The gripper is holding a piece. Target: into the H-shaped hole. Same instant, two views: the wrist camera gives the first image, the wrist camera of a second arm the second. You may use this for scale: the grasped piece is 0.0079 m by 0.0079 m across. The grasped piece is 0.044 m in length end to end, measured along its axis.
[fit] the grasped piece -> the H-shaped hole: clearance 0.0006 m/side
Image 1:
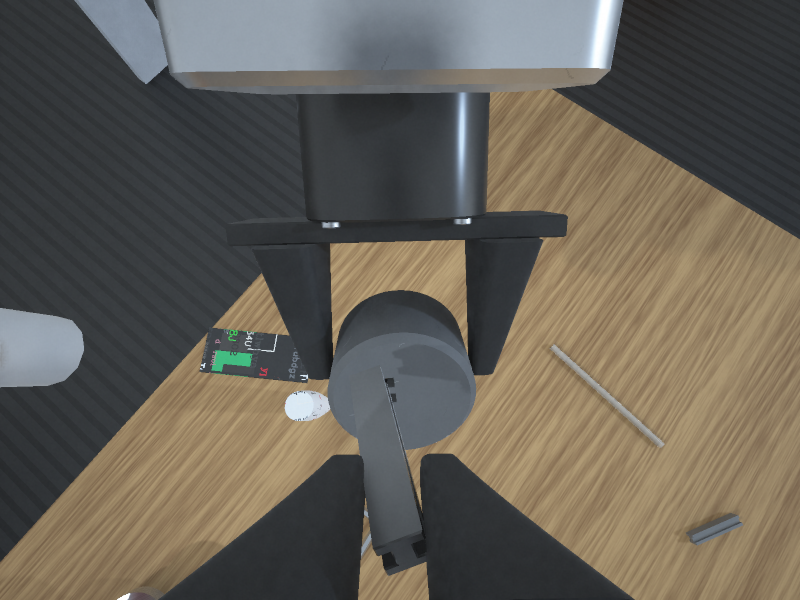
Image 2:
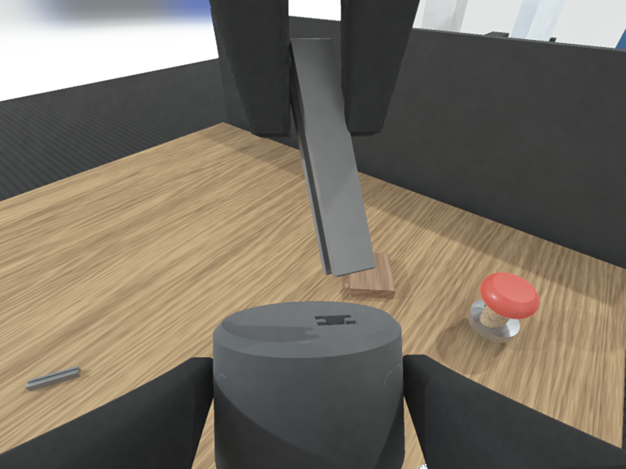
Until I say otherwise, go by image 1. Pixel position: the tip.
(369, 381)

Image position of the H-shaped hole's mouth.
(379, 391)

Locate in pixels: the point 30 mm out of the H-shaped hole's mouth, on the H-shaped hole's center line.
(377, 478)

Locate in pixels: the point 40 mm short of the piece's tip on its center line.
(400, 533)

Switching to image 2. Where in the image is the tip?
(348, 271)

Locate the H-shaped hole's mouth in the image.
(335, 319)

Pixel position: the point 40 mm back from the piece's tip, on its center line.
(309, 69)

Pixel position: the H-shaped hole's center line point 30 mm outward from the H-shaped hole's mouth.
(332, 192)

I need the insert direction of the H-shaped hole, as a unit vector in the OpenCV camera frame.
[0.02, 1.00, -0.02]

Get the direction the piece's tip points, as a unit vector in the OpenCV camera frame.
[0.19, 0.98, -0.01]

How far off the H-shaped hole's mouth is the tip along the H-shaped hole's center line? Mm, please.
12.5 mm

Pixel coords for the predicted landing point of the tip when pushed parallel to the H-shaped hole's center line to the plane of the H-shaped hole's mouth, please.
(350, 336)

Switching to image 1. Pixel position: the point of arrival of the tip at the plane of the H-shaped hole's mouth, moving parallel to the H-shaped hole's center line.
(371, 353)

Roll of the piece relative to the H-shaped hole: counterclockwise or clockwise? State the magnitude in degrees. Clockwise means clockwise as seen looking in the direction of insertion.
counterclockwise, 10.3°

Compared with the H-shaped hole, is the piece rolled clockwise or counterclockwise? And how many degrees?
counterclockwise, 10.3°

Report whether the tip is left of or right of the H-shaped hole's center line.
left

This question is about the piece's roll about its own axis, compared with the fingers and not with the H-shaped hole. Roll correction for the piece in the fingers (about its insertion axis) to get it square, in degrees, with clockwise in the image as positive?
16.2°

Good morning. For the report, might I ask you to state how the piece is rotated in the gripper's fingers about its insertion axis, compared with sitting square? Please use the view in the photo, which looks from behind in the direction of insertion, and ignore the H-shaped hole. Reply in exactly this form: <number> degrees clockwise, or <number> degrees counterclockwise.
16.2 degrees counterclockwise

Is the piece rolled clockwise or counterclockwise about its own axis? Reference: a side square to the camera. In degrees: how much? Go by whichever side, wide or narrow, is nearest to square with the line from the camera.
counterclockwise, 8.5°

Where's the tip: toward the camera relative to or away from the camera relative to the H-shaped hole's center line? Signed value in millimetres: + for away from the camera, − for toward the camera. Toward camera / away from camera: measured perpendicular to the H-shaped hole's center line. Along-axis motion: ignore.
-13.4

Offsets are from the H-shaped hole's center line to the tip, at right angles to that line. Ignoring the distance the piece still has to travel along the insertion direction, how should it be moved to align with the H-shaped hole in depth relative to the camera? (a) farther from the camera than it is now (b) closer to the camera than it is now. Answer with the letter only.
a

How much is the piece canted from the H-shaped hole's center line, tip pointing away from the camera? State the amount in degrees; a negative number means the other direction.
1.3

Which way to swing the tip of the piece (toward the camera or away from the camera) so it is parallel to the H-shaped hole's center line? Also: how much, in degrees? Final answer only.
toward, 1.3°

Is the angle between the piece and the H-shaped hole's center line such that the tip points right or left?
left

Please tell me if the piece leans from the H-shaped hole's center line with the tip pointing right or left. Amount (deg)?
left, 9.5°

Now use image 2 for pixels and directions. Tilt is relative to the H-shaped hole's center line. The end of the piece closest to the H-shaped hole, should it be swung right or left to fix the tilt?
It should be swung left.

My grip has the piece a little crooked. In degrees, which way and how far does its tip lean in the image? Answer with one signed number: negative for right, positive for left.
-9.5°
